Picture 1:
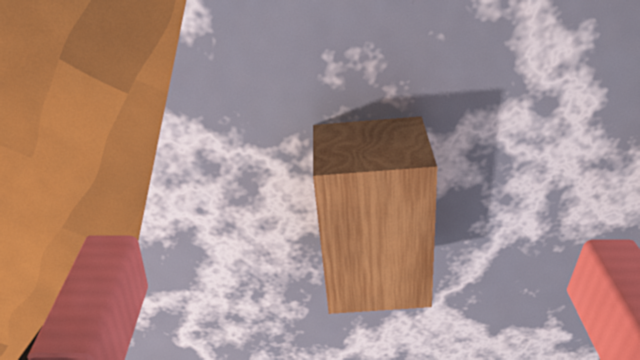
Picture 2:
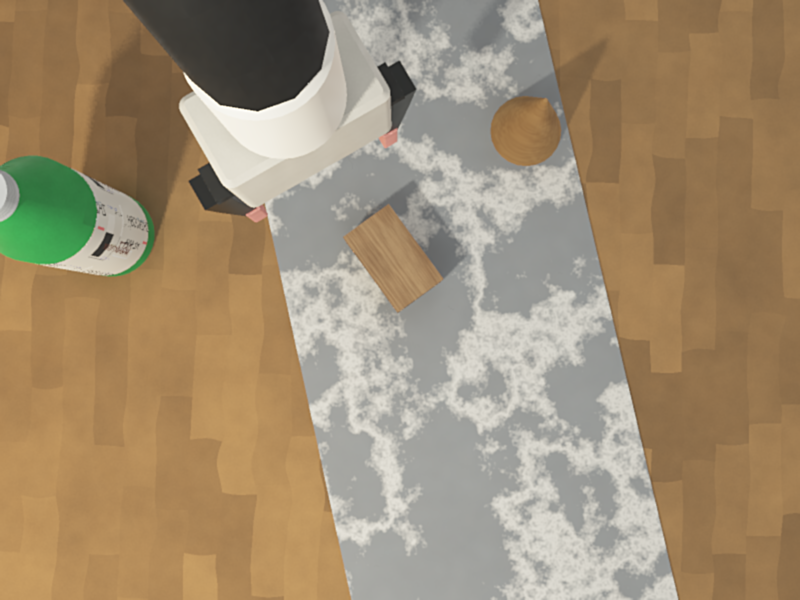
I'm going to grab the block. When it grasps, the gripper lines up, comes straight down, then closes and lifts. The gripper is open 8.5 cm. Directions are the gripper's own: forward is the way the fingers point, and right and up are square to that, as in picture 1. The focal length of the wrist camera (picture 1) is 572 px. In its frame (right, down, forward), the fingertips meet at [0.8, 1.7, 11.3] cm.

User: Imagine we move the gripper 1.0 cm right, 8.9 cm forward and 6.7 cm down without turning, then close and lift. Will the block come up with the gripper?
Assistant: Yes

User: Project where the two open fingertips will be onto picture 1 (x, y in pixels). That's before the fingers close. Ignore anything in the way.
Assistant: [252, 231] and [468, 232]

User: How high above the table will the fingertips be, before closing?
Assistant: 2.2 cm
